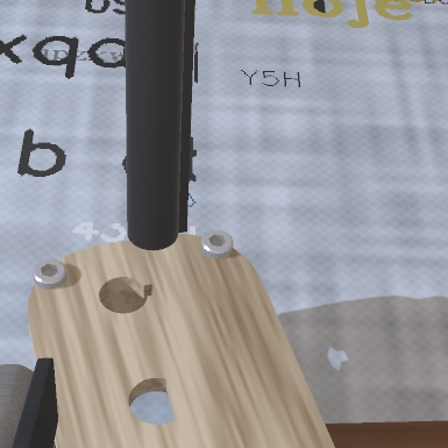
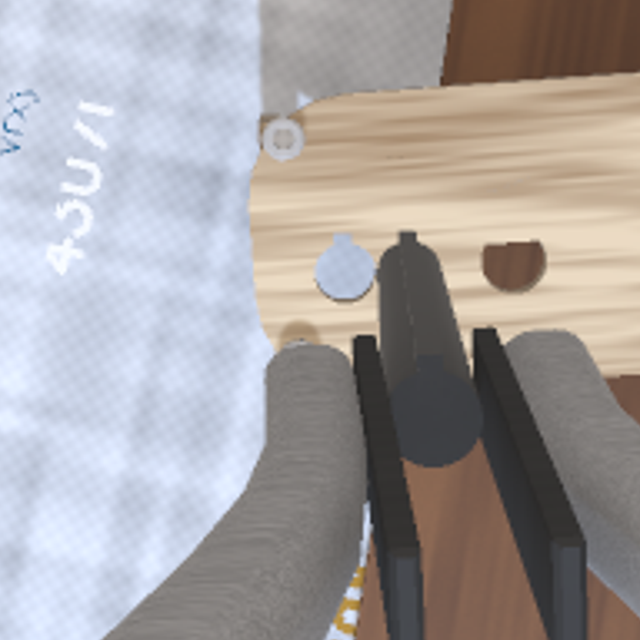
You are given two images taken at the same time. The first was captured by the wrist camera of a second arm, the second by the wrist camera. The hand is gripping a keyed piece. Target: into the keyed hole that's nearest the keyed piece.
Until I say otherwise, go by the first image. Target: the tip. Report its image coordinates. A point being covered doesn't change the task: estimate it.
[152, 232]
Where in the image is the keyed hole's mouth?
[123, 294]
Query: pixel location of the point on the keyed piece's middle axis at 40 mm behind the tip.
[154, 18]
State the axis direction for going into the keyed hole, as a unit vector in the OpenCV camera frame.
[-0.04, 0.73, 0.68]
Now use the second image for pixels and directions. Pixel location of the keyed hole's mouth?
[345, 273]
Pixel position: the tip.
[409, 272]
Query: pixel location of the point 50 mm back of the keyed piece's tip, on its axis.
[422, 352]
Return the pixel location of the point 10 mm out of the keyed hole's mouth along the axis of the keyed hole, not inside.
[347, 284]
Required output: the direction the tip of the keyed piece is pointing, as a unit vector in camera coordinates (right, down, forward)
[0.03, -0.06, 1.00]
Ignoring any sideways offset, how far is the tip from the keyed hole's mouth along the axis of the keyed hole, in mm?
22 mm
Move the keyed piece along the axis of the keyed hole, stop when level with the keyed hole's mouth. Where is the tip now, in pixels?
[398, 248]
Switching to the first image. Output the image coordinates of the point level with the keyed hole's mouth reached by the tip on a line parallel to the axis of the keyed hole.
[150, 323]
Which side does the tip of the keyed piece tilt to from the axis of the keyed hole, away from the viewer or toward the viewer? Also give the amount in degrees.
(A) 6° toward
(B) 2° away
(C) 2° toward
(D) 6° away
C
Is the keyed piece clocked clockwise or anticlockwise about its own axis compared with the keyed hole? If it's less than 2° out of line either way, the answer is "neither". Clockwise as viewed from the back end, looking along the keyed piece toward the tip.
neither
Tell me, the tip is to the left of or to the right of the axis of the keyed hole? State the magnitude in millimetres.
right, 5 mm
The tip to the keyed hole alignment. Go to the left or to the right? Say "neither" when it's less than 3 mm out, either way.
left
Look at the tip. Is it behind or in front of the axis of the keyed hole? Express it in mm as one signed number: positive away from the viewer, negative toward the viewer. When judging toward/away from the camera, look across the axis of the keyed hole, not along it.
-7
